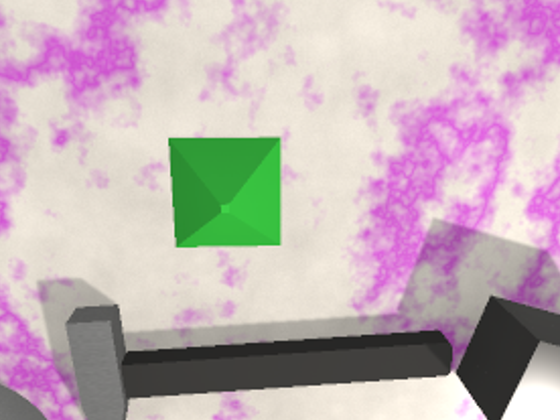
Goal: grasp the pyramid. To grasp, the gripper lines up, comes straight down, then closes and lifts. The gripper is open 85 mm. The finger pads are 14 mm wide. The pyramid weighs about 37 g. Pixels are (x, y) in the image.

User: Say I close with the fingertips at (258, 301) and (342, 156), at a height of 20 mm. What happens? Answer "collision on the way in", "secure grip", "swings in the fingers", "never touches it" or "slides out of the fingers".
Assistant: never touches it
